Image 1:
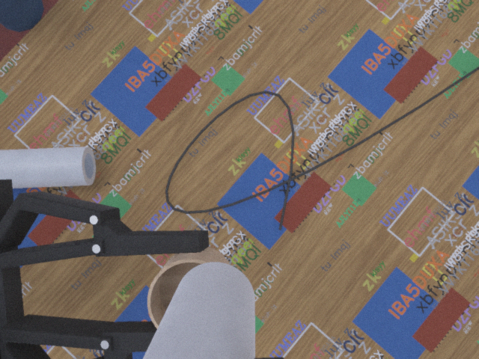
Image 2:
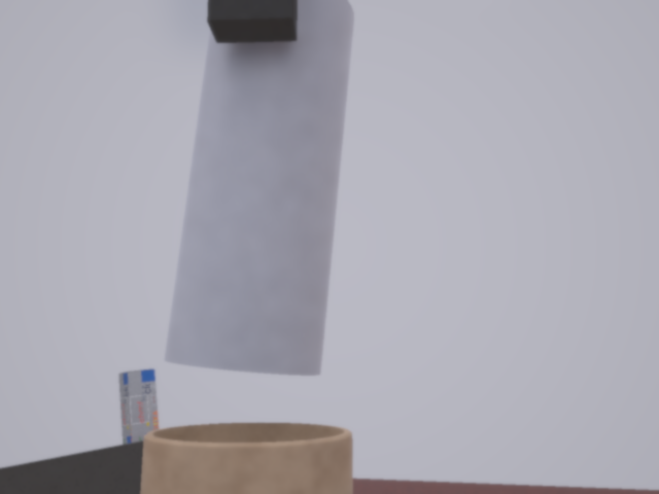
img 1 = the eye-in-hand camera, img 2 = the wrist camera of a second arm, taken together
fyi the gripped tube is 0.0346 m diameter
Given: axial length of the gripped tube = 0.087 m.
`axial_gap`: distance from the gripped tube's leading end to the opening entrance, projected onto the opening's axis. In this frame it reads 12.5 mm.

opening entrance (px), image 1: (190, 302)
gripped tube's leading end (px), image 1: (215, 300)
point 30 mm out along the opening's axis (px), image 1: (181, 325)
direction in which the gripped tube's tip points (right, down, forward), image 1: [0.04, -0.11, 0.99]
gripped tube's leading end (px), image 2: (243, 366)
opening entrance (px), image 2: (250, 431)
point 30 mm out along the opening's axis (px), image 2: (254, 280)
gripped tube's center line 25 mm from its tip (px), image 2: (256, 256)
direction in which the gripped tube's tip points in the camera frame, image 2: [-0.09, 0.98, -0.16]
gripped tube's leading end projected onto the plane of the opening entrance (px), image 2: (241, 425)
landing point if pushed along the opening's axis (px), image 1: (216, 292)

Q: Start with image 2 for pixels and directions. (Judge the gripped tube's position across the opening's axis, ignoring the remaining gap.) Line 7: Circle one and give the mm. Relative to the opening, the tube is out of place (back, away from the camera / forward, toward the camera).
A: Back, away from the camera, 13.1 mm

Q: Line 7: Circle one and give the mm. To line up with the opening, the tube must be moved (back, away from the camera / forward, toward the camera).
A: Forward, toward the camera, 13.1 mm

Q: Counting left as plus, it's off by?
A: 1.8 mm

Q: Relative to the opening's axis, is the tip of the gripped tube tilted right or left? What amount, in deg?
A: 5° left

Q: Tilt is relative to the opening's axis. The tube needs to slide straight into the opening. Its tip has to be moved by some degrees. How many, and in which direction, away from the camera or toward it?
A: 3 degrees, toward the camera.

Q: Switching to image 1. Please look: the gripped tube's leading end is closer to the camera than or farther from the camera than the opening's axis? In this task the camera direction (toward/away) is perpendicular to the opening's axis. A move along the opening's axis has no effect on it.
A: closer

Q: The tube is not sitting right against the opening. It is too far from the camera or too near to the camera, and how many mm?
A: Too near to the camera, by 7.9 mm.
